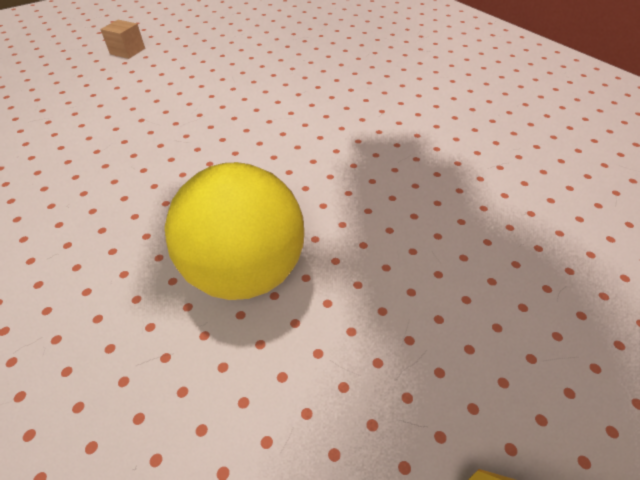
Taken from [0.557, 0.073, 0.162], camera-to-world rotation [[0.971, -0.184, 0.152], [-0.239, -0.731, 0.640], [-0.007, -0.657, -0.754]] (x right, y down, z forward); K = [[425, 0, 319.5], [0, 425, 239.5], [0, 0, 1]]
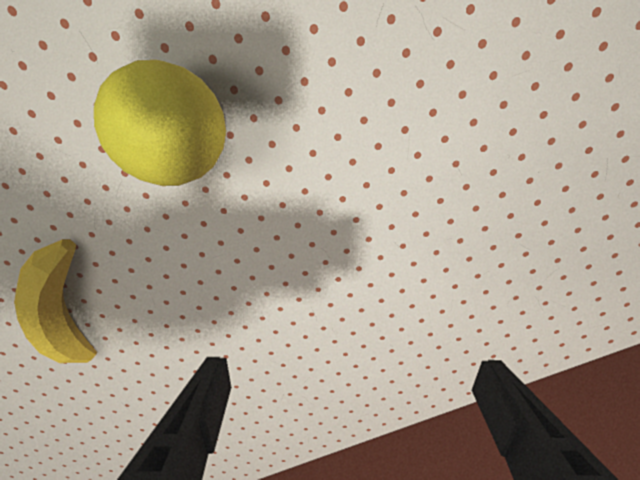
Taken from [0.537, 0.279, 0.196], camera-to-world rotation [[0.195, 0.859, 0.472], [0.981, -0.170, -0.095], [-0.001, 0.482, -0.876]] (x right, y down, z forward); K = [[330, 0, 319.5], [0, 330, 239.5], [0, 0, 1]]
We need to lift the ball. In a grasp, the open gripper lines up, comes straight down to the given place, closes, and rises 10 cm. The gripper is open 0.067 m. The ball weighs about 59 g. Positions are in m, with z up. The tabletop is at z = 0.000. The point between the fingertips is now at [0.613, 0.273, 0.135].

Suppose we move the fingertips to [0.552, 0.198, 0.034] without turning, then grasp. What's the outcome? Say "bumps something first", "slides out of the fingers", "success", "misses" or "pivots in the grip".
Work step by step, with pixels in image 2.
Open fingertips: [87, 130] and [228, 133]
Their height above the table: 0.034 m
Way in: clear.
The fingers overlap it by 0.023 m from their tips.
Width at the pads: 0.054 m
Once gripped, the pads press on it about 10° from head-on.
Weight: about 59 g
Center of mass: [164, 126], 0.002 m horizontally from the middle of where it's gripped
The pads can hold that.
Answer: success

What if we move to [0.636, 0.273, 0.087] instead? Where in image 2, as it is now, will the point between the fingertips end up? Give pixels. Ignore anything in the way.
[351, 318]

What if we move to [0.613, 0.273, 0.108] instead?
[346, 308]

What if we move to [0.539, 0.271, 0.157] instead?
[252, 98]

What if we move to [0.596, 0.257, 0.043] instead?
[299, 201]

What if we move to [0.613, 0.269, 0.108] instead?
[332, 311]

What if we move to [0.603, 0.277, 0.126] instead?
[359, 324]

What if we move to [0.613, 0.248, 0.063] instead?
[287, 253]

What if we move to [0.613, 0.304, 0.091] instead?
[422, 267]
